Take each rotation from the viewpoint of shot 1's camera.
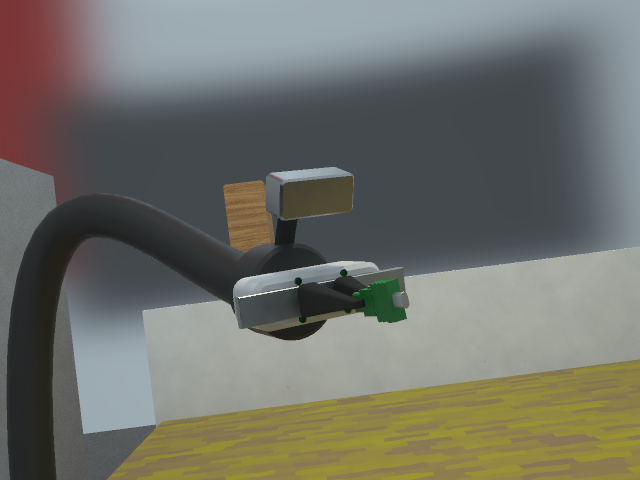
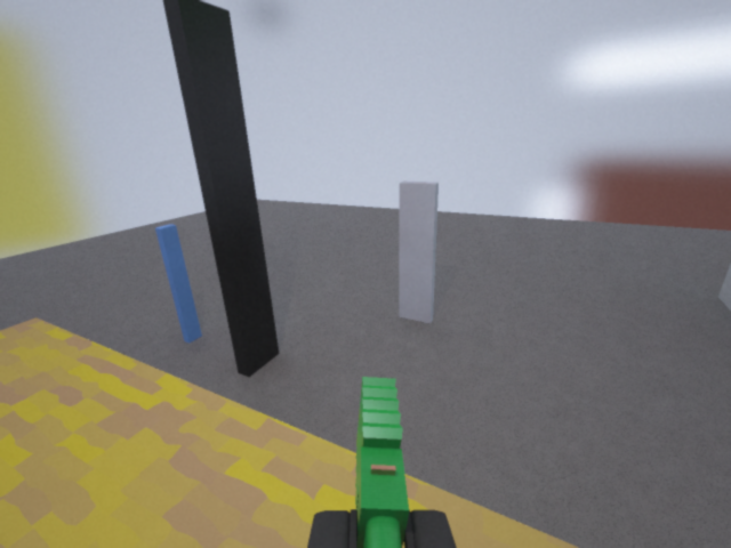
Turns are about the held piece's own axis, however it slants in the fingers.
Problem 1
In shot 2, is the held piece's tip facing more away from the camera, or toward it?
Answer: Away
